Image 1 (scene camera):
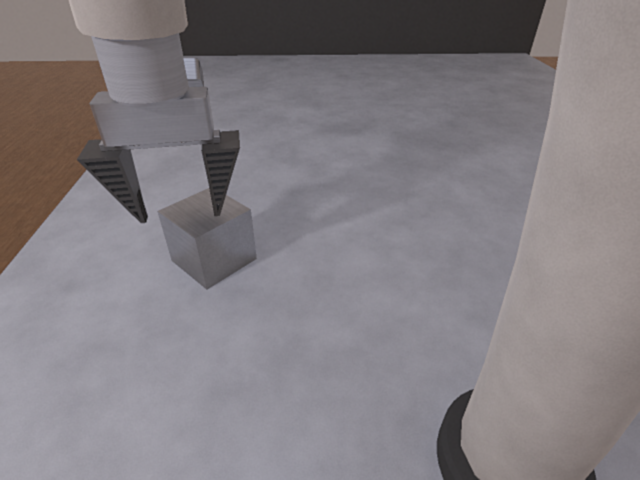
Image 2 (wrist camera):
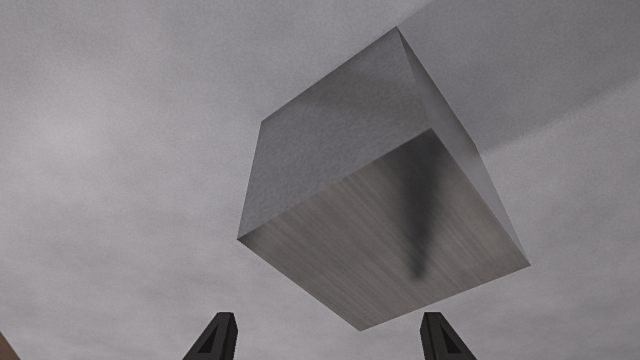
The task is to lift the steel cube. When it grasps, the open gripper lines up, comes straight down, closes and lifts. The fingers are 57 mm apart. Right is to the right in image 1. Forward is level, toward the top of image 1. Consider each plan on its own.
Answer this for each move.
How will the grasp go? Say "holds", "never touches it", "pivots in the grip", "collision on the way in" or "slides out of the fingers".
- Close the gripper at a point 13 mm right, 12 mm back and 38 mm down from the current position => slides out of the fingers
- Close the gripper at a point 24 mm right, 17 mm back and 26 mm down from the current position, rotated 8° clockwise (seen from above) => slides out of the fingers
